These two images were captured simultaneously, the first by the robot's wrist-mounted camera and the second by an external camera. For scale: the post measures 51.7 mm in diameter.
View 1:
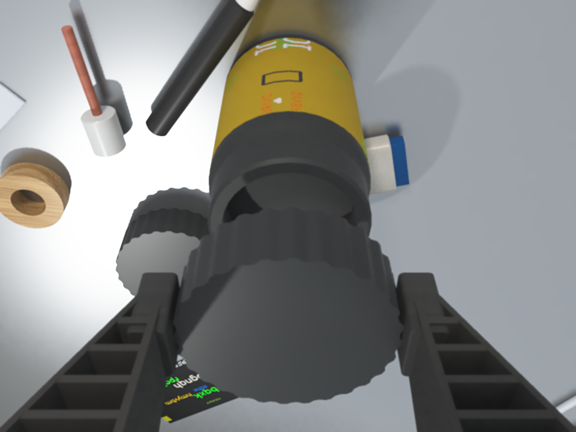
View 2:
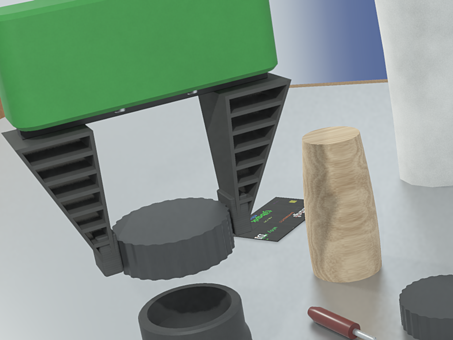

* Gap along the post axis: 28.0 mm
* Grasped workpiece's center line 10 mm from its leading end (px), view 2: (172, 234)
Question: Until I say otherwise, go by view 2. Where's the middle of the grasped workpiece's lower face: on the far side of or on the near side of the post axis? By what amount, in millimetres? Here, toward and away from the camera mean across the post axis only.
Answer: Far side, 2.3 mm
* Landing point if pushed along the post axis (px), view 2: (186, 304)
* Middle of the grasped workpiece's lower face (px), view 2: (176, 253)
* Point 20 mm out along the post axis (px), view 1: (289, 273)
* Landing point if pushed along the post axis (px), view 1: (288, 221)
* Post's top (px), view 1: (289, 227)
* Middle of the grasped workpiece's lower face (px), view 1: (288, 288)
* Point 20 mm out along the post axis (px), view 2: (182, 269)
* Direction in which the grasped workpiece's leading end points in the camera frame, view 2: [0.16, 0.94, 0.31]
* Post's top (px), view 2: (189, 306)
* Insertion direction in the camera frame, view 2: [0.16, 0.94, 0.31]
